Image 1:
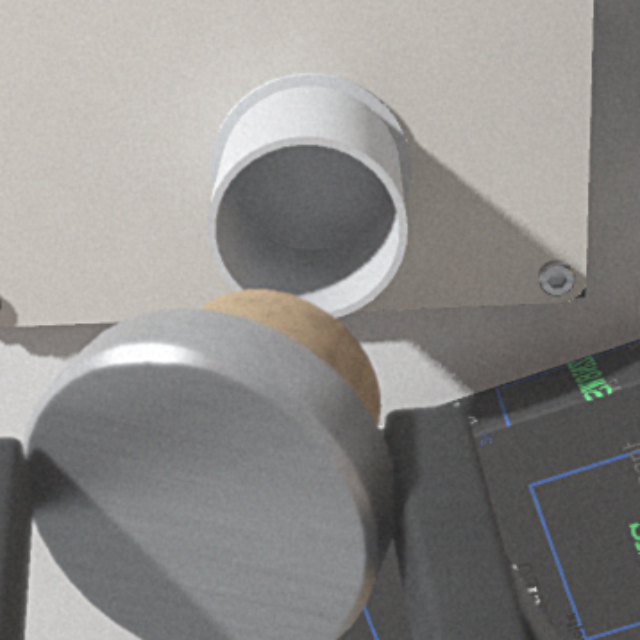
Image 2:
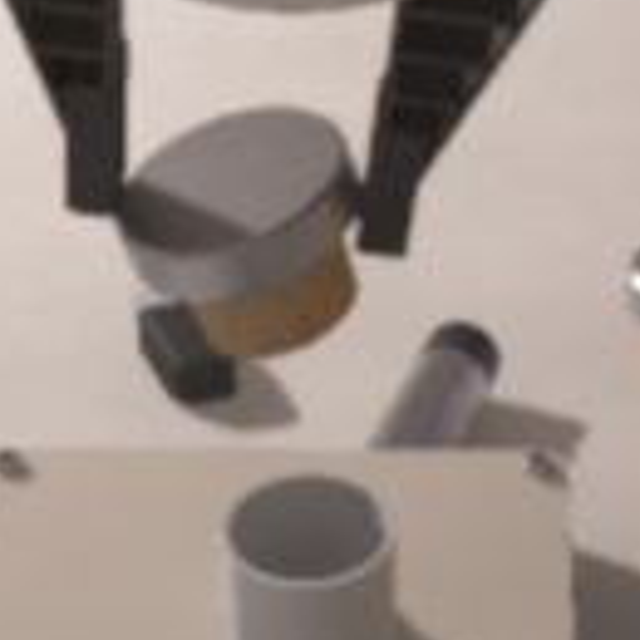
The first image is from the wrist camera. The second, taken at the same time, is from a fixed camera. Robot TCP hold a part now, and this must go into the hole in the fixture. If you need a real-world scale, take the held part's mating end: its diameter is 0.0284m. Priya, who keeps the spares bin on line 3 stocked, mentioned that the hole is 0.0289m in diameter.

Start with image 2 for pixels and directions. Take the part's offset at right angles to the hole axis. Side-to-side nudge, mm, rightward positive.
2.7 mm

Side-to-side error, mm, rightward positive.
-2.7 mm

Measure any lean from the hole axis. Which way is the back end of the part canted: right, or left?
It's canted left.
